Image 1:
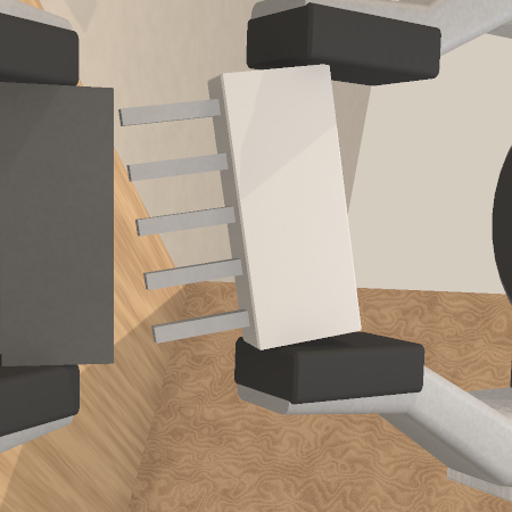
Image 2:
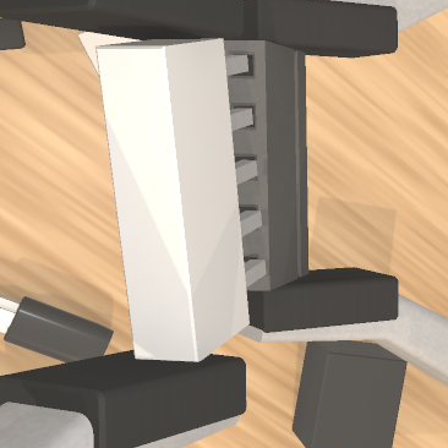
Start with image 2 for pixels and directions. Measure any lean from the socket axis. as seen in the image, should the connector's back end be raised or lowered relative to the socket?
it should be raised.
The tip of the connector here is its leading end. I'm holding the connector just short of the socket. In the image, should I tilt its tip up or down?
Down
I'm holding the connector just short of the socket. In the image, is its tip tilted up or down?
Up
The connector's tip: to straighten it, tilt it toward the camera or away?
Away, by 6°.
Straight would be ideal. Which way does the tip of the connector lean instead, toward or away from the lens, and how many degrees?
Toward the lens, 6°
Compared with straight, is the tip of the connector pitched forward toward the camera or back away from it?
The tip is pitched forward toward the camera.
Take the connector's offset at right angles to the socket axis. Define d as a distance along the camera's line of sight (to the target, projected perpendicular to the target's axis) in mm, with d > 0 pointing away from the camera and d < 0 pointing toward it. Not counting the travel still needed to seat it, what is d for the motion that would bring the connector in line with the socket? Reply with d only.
2.1
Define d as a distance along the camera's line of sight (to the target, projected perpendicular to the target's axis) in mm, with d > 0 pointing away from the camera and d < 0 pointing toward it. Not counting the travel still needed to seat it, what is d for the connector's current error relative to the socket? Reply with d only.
-2.1
